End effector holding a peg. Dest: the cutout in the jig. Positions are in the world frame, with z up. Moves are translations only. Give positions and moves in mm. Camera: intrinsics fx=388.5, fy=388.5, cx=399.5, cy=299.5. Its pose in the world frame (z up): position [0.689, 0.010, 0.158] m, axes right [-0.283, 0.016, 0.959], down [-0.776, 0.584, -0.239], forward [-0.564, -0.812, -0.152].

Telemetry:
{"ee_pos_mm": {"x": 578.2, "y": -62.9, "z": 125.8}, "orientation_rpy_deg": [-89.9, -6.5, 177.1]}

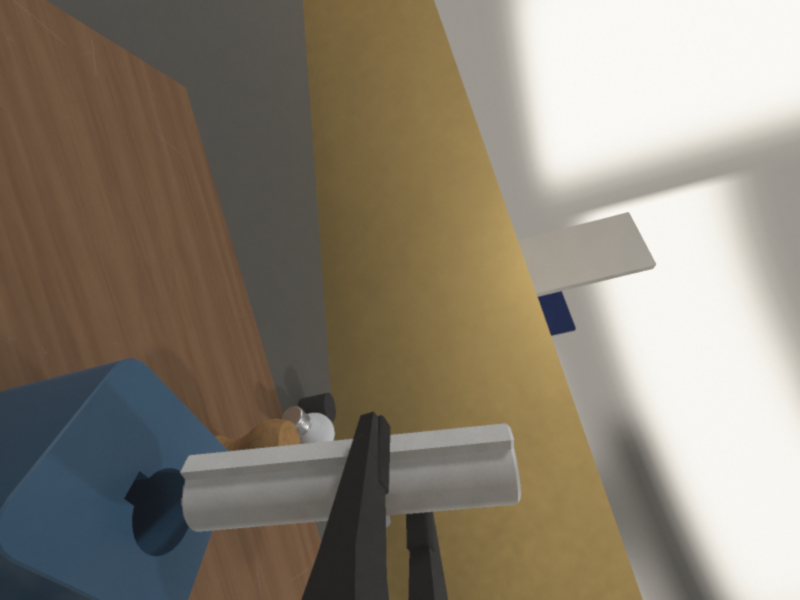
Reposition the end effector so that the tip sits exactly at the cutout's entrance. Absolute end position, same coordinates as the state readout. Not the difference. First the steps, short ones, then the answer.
Now at {"x": 578.2, "y": -62.9, "z": 125.8}
Move by {"x": -0.9, "y": 3.5, "z": -12.6}
x: 578.2 - 0.9 = 577.3
y: -62.9 + 3.5 = -59.4
z: 125.8 - 12.6 = 113.2
So: {"x": 577.3, "y": -59.4, "z": 113.2}
